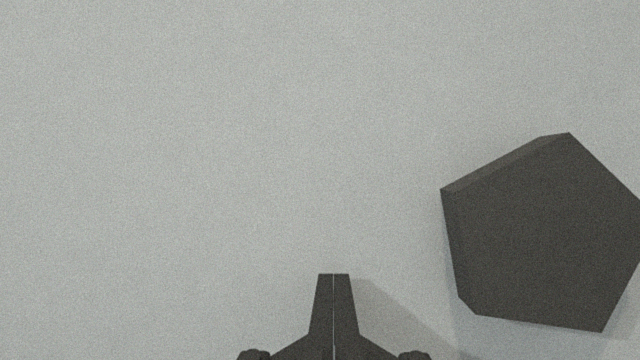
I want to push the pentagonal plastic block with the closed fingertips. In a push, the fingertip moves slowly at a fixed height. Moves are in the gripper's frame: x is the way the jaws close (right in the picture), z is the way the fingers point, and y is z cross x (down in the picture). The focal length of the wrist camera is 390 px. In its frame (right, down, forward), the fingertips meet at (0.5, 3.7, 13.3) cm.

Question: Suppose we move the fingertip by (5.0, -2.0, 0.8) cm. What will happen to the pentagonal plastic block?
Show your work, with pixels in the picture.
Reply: The push goes from (333, 288) to (482, 227).
In the picture, it goes mostly right.
The center of mass is at (537, 234). Projected to the push's height, it's at (531, 232).
The push's line passes above the center of mass.
Pushing right, above the center of mass, turns it clockwise.
Answer: It slides, and turns clockwise by about 10° (seen from above).

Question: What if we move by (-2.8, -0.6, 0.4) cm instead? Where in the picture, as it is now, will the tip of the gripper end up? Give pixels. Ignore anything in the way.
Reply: (251, 267)
